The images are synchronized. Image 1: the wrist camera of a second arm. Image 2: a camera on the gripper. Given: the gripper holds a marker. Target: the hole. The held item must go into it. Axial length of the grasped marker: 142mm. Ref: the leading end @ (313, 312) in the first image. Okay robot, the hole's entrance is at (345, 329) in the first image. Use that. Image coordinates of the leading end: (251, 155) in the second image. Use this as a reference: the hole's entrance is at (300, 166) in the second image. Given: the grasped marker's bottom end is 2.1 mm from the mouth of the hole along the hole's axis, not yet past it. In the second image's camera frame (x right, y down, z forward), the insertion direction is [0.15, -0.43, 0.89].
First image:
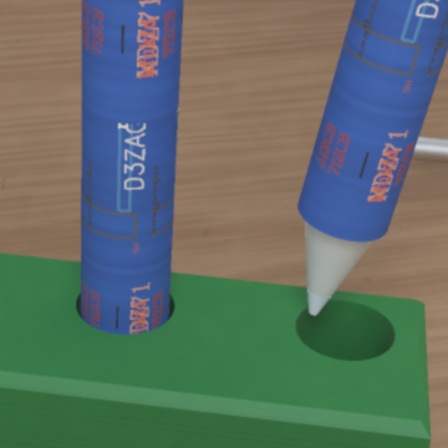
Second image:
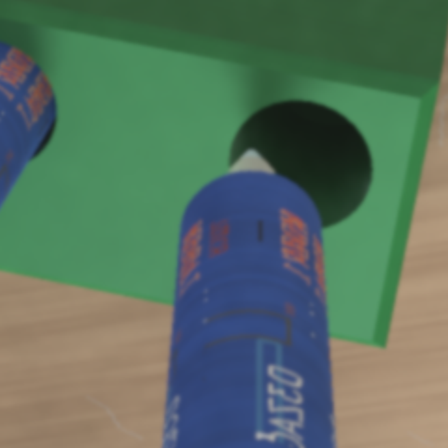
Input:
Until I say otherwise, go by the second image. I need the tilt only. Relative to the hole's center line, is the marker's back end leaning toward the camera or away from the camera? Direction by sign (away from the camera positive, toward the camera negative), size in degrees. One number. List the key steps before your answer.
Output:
If it were straight, the marker would be seen about 27° from end-on
It's seen about 25° from end-on
Its back end leans 27 - 25 = 2° toward the camera, so its leading end points away from the camera
=> -2
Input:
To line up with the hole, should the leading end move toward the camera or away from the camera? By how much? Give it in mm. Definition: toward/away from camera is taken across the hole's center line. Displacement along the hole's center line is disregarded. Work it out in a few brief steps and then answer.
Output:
The second image: leading end at (251, 155), hole at (300, 166)
The first image: leading end at (313, 312), hole at (345, 329)
Let g be the gap along the axis, d the offset away from the second image's camera, and s the offset to the right in the second image
s ≈ -6.2 mm
In the second image it looks 0.5 mm out along the axis: 0.45 g + 0.89 d + 0.03 s = 0.5
In the first image it looks 2.2 mm out along the axis: 0.81 g - 0.59 d - 0.05 s = 2.2
Solving: g = 2.1 mm, d = -0.3 mm
=> away, 0.3 mm
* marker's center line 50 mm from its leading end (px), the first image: (389, 65)
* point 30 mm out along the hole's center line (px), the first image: (365, 187)
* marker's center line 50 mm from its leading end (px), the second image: (249, 369)
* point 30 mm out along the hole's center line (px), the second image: (265, 283)
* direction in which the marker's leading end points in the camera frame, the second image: [0.00, -0.43, 0.90]
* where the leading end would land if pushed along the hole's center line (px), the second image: (254, 148)
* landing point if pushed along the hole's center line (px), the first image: (312, 322)
